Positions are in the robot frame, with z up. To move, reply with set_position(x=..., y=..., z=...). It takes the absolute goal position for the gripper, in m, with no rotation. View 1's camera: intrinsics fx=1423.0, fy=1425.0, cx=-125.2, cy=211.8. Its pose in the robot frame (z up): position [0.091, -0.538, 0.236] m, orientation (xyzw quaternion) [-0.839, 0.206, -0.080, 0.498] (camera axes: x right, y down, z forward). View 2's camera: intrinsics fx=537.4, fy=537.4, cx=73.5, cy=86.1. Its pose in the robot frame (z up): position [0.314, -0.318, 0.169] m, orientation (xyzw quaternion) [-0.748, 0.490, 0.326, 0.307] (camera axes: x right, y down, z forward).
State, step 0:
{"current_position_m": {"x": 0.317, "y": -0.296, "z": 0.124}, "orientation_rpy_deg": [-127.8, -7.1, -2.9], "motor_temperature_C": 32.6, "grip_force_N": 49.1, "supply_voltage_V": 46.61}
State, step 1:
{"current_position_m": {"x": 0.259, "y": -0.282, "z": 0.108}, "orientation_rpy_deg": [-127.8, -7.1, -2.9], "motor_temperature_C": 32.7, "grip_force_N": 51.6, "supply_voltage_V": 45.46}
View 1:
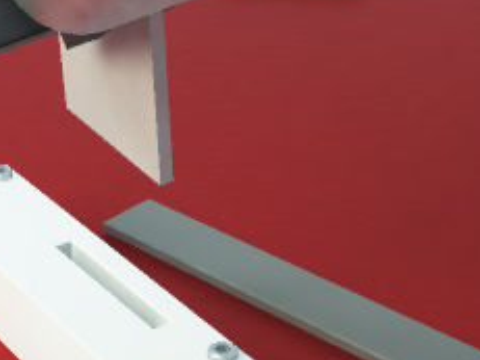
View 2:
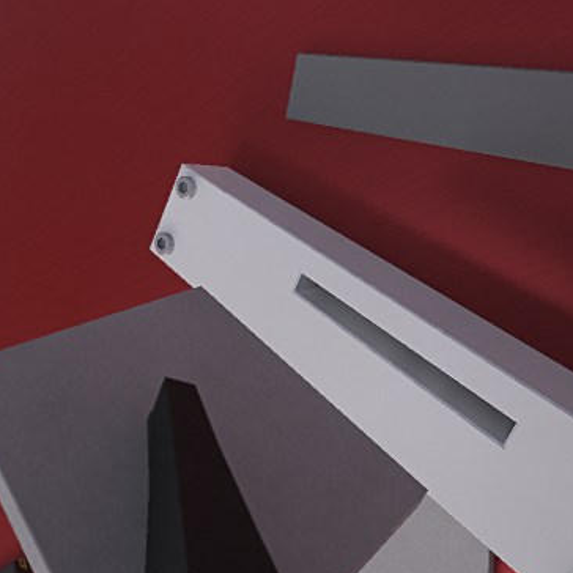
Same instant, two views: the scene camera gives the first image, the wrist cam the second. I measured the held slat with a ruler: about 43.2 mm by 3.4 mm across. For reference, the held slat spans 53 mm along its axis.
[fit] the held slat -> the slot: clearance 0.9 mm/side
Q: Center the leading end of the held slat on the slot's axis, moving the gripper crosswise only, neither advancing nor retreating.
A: set_position(x=0.258, y=-0.282, z=0.108)

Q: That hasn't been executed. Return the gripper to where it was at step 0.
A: set_position(x=0.317, y=-0.296, z=0.124)

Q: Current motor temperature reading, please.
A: 32.7 C
